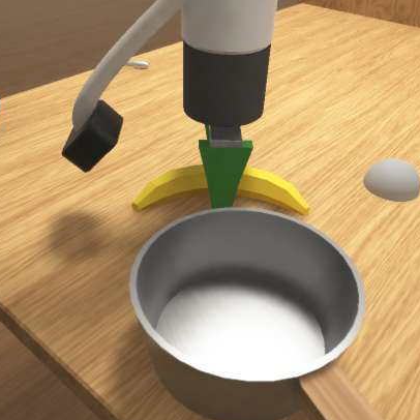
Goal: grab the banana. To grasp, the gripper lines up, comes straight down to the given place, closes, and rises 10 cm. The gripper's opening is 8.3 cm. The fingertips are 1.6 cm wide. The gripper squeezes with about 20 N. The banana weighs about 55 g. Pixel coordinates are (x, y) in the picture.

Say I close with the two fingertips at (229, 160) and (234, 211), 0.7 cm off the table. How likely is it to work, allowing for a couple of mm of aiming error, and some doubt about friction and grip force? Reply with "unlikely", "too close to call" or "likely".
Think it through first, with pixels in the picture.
Way in: clear.
The fingers overlap it by 1.7 cm from their tips.
Width at the pads: 2.8 cm
Once gripped, the pads press on it head-on.
Weight: about 55 g
Center of mass: (220, 185), 1.3 cm horizontally from the middle of where it's gripped
The pads can hold that.
Answer: likely
